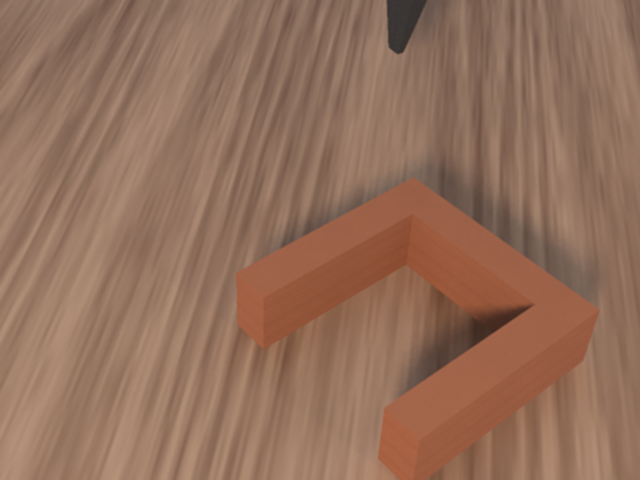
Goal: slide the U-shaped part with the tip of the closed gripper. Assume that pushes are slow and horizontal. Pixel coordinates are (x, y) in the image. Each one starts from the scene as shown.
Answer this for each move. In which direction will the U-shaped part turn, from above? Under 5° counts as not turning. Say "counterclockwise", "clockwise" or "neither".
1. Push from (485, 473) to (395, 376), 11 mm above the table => clockwise
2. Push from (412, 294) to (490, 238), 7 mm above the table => clockwise
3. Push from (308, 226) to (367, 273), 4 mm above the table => neither
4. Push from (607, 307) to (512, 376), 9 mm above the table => clockwise
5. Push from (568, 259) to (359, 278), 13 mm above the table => counterclockwise
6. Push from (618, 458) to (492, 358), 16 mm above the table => neither
